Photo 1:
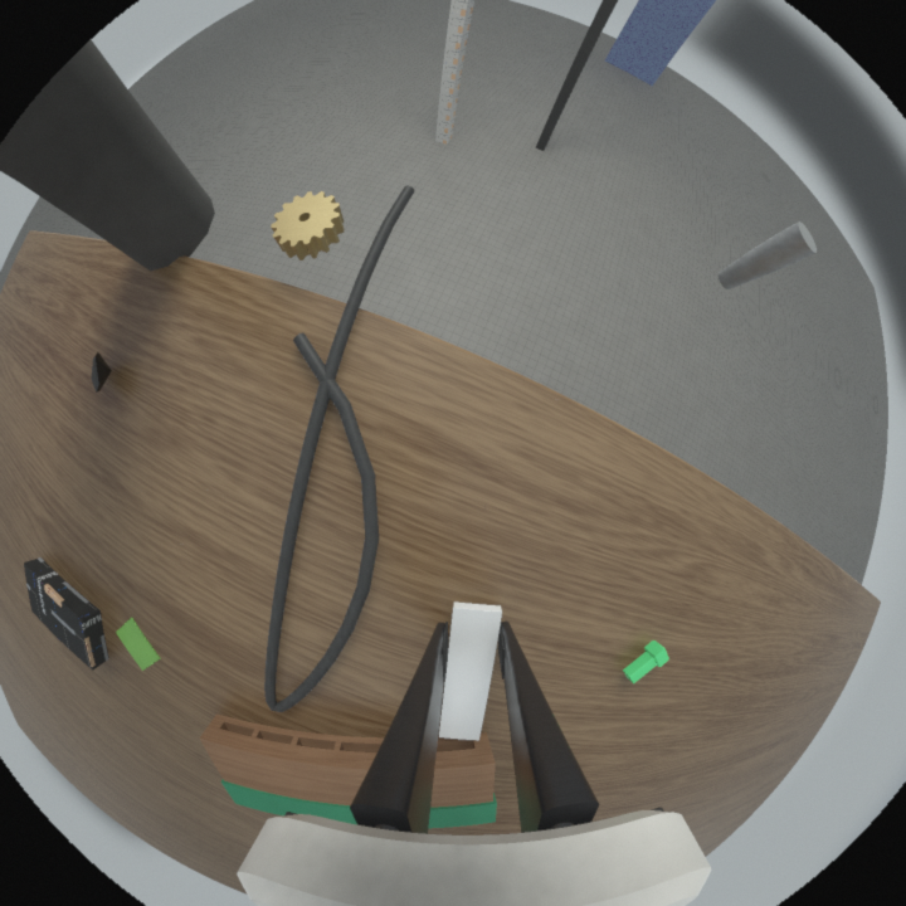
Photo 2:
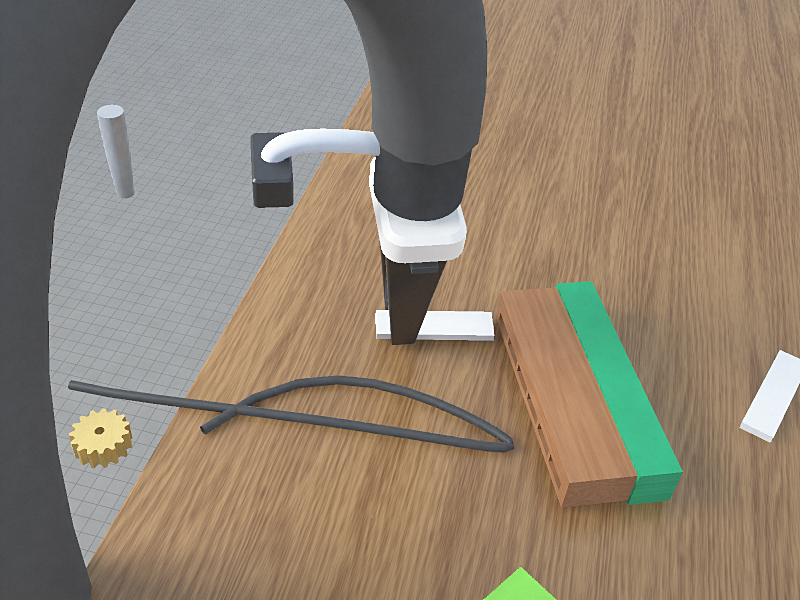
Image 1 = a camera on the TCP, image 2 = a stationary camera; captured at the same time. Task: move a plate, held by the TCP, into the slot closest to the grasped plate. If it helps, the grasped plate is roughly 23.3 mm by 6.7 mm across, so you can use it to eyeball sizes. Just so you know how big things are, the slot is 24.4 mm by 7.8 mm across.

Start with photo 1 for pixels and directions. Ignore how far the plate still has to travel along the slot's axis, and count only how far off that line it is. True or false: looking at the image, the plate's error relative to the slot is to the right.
True
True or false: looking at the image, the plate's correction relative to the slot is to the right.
False
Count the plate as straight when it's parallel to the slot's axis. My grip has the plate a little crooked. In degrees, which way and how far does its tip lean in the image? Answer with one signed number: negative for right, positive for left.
7°
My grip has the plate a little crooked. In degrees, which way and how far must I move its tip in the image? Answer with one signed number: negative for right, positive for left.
-7°
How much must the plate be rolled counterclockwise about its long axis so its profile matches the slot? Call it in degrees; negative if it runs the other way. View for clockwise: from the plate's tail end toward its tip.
+8
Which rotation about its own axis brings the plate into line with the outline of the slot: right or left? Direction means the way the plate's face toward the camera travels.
right
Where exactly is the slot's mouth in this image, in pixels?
(453, 746)
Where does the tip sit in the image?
(459, 735)
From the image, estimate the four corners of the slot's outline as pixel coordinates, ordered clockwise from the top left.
(432, 743), (473, 740), (475, 748), (433, 752)
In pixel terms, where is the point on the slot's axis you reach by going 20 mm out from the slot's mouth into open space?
(452, 725)
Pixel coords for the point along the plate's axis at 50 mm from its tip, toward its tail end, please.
(468, 674)
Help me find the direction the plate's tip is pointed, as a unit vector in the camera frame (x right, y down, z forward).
[-0.10, 0.99, -0.01]
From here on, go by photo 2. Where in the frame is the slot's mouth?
(503, 326)
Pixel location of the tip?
(492, 326)
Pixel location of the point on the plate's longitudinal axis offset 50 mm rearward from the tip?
(429, 325)
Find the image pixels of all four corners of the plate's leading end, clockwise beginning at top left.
(491, 311), (494, 335), (493, 340), (490, 317)
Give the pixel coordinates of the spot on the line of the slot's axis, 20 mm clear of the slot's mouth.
(478, 328)
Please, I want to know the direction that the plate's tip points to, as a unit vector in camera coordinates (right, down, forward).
[1.00, 0.02, 0.07]
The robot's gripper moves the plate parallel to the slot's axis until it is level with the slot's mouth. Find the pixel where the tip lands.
(502, 325)
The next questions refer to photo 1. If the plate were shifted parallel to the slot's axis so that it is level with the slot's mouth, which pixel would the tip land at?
(459, 743)
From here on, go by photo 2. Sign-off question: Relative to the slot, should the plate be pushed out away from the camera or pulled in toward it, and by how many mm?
In toward the camera, 4.1 mm
